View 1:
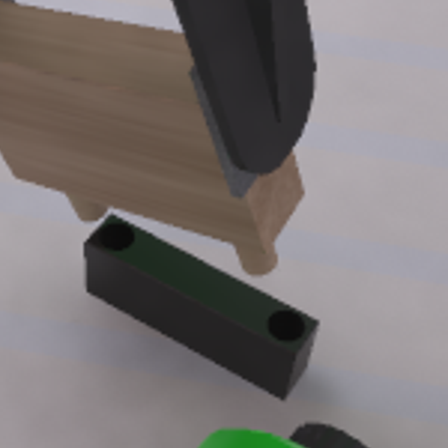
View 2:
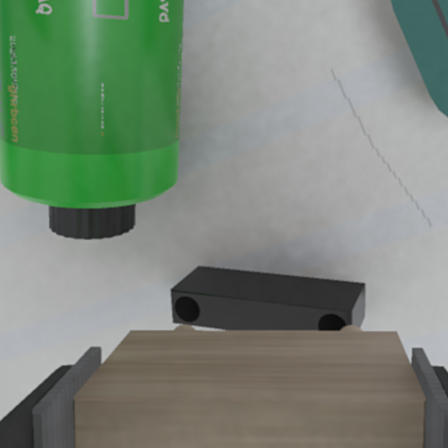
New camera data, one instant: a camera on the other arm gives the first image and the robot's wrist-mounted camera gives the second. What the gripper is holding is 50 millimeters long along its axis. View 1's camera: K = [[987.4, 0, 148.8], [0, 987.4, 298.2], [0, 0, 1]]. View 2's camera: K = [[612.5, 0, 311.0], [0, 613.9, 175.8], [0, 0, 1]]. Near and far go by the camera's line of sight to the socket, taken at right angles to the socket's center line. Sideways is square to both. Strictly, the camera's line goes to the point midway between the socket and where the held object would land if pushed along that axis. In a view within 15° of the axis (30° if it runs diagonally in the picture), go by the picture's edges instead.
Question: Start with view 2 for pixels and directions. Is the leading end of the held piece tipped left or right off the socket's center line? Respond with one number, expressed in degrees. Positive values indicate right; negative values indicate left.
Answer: -8
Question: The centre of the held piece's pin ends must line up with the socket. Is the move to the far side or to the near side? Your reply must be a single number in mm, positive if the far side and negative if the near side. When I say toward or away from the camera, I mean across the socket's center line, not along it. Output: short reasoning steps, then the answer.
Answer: View 2: leading end at (268, 338), socket at (257, 318)
View 1: leading end at (172, 235), socket at (198, 279)
Let g be the gap along the axis, d the offset away from view 2's camera, and s the offset to the right in view 2
s ≈ 5.4 mm
In view 2 it looks 2.1 mm out along the axis: 0.56 g + 0.83 d - 0.02 s = 2.1
In view 1 it looks -6.3 mm across the axis (right is positive): 0.88 d - 0.48 s = -6.3
Solving: g = 10.2 mm, d = -4.2 mm
=> 4.2
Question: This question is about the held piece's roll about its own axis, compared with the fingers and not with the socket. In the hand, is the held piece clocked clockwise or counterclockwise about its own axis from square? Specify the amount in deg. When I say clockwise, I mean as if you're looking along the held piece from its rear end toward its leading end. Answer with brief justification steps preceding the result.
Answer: Across its leading end, its midline runs from (171, 337) to (365, 338)
Square in the fingers, that would run from (171, 337) to (365, 338)
So it's rolled about 0°
=> 0°
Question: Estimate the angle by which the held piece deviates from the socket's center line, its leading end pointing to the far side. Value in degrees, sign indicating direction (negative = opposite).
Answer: 17
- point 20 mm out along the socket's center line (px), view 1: (205, 218)
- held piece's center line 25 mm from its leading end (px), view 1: (135, 152)
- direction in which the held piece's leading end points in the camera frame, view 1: [0.30, 0.58, 0.76]
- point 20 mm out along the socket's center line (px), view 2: (228, 355)
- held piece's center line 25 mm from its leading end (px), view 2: (260, 379)
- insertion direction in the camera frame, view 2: [0.27, -0.24, 0.93]
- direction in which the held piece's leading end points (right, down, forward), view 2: [-0.01, -0.09, 1.00]
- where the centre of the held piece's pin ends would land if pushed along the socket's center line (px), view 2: (281, 319)
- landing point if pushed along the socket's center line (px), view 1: (170, 266)
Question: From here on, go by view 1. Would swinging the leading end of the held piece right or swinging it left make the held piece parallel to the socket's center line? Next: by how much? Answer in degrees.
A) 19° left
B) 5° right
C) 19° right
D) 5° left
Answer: A
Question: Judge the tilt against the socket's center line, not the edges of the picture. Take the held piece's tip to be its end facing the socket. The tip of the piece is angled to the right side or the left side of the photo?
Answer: It is angled to the right side.
